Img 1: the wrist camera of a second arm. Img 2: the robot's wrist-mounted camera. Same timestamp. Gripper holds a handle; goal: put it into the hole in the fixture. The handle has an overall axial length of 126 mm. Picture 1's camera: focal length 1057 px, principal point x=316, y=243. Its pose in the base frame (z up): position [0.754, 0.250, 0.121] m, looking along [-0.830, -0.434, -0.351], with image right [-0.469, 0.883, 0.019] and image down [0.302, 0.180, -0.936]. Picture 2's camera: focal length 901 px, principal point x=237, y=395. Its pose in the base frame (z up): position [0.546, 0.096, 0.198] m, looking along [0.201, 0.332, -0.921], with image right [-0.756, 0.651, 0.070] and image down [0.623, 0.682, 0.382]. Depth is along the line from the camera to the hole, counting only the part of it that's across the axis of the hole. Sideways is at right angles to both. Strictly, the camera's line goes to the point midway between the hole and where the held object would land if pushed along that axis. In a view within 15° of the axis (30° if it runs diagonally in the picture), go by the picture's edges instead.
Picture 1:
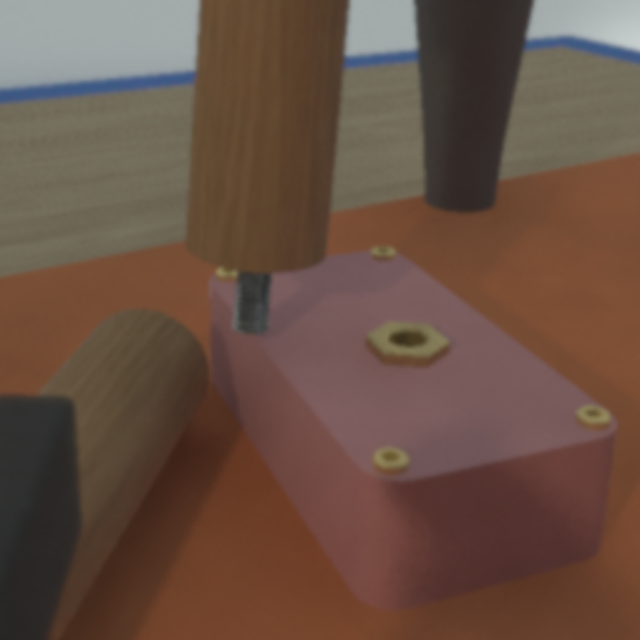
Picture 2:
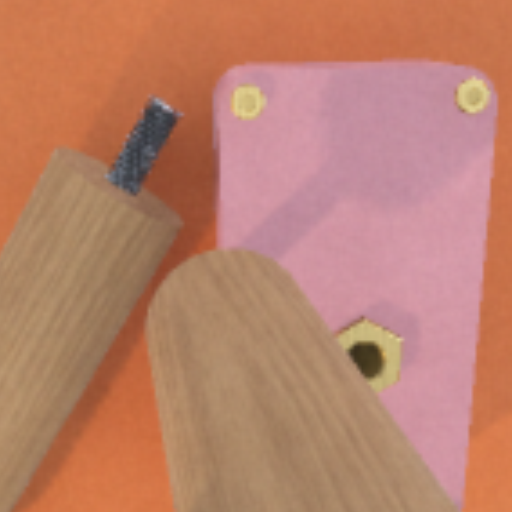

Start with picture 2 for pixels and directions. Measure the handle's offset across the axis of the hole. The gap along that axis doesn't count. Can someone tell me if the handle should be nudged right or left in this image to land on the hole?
It should be nudged right.

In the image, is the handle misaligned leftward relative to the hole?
Yes

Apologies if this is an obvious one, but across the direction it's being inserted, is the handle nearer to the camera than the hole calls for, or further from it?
nearer

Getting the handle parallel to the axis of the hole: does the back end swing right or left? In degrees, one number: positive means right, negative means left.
-4

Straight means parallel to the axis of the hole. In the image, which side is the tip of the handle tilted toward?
Left

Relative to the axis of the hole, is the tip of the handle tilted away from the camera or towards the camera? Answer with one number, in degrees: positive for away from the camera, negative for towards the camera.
-2

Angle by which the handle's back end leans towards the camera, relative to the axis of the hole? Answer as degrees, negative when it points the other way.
-2
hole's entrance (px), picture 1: x=407, y=337
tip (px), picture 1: x=250, y=328
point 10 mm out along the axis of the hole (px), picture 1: x=409, y=295
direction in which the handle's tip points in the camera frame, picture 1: [-0.09, 0.94, 0.33]
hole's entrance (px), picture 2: x=364, y=362
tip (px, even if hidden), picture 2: x=215, y=299
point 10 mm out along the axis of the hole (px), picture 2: x=374, y=379
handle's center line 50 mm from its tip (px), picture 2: x=255, y=395
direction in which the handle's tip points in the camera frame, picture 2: [-0.14, -0.39, 0.91]
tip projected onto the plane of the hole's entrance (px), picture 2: x=215, y=298
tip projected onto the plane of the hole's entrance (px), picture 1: x=250, y=330

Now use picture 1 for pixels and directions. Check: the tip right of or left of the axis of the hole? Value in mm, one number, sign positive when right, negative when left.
-34

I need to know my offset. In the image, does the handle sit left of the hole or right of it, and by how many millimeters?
Left of it, 34 mm
